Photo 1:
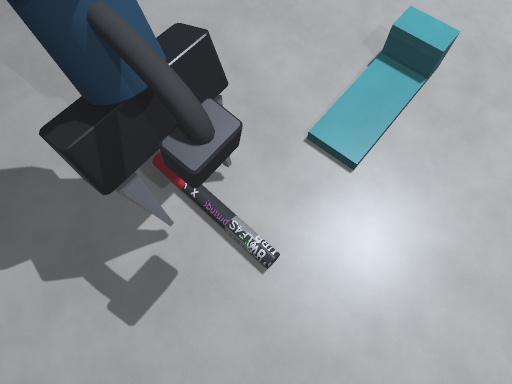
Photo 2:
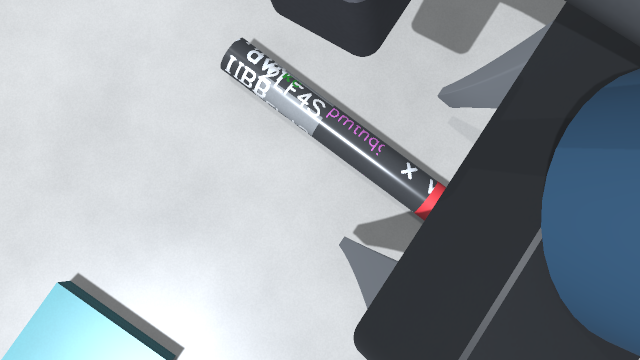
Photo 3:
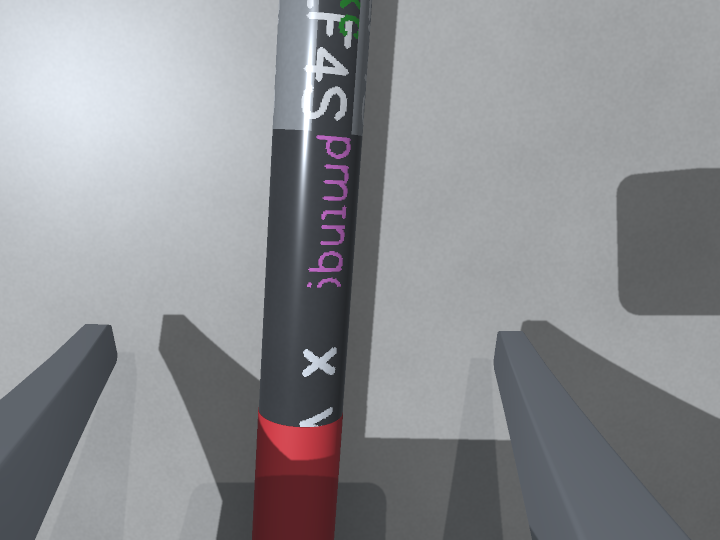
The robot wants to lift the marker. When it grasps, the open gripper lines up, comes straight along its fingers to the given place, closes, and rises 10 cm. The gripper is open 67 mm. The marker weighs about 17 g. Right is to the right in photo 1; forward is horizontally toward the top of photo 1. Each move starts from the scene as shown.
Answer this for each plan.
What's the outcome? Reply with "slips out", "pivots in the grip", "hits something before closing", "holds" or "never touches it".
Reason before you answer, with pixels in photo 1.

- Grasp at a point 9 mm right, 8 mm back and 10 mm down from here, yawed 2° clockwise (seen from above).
Open fingertips: (182, 233) and (236, 180)
Their height above the table: 6 mm
Way in: clear.
The fingers overlap it by 12 mm from their tips.
Width at the pads: 15 mm
Once gripped, the pads press on it head-on.
Weight: about 17 g
Center of mass: (212, 206)
The pads can hold that.
Answer: holds

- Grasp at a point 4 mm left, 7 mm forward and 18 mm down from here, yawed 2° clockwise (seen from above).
Open fingertips: (170, 219) and (223, 169)
Their height above the table: -3 mm
Way in: a finger hits the table at (166, 216).
Answer: hits something before closing

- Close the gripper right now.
Open fingertips: (171, 221) and (225, 166)
Their height above the table: 16 mm
Way in: clear.
The fingers overlap it by 2 mm from their tips.
They meet a corner or a slope.
That's too steep for friction to hold.
Answer: slips out
